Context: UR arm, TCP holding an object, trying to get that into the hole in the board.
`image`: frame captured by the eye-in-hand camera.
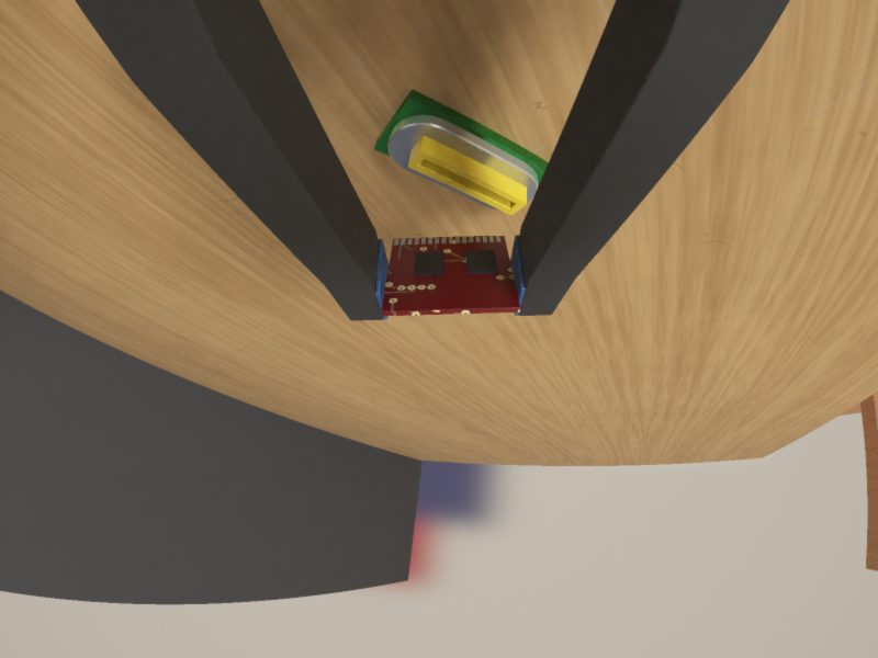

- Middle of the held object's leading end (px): [448, 238]
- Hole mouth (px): [469, 185]
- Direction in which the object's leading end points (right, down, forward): [0.00, -0.66, 0.75]
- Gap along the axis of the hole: 1.92 cm
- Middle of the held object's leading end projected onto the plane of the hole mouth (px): [454, 189]
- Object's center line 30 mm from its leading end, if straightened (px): [437, 331]
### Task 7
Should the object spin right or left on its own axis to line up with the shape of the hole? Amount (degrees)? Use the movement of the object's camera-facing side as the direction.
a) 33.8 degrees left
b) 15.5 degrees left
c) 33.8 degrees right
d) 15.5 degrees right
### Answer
c
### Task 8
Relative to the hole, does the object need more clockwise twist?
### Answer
Yes.
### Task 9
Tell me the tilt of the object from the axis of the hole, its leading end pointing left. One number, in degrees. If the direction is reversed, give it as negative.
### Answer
4.8
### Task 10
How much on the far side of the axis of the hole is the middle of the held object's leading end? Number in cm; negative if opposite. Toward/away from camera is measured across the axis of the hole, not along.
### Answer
0.32
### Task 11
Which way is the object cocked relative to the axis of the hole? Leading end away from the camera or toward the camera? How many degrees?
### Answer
Away, 26.4 degrees
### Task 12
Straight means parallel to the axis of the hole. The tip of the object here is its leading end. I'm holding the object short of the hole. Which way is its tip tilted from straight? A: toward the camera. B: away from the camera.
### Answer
B
